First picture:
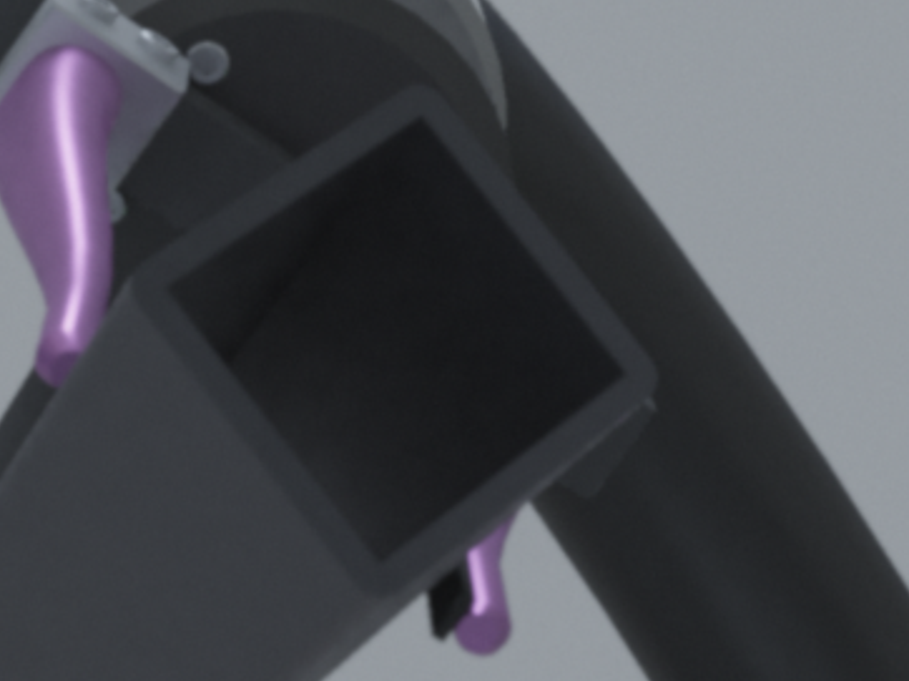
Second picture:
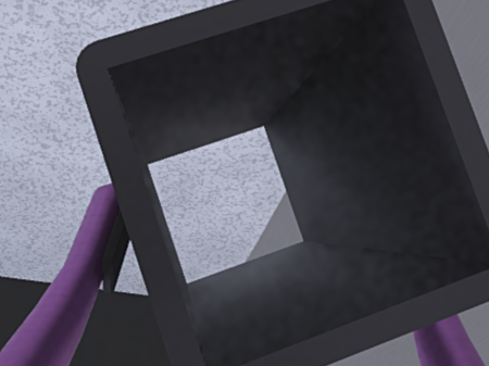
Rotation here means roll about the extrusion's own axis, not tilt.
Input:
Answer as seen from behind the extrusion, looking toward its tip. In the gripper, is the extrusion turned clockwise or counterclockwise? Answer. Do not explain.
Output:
counterclockwise
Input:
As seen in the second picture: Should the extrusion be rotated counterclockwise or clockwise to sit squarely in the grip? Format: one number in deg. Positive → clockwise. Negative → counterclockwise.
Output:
23.2
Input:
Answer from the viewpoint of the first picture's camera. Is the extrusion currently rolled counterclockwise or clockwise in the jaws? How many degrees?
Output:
23.2° clockwise
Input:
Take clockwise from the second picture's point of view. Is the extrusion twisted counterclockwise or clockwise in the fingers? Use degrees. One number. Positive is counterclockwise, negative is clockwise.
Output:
23.2
